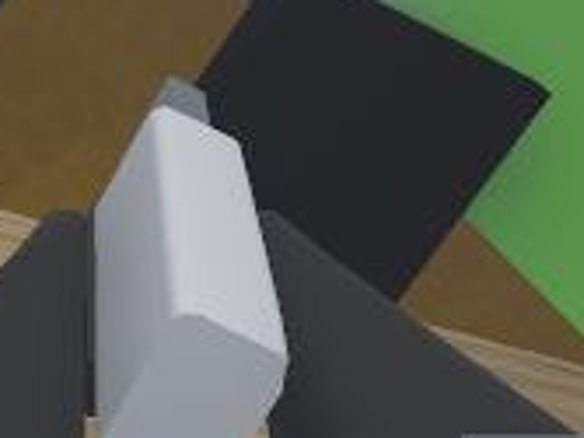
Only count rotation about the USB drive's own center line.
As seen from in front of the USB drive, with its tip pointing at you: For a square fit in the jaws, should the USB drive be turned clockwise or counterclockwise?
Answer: Clockwise
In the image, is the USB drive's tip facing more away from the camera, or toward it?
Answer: Away
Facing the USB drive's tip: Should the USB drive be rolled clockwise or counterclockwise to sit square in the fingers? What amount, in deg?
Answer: 28° clockwise
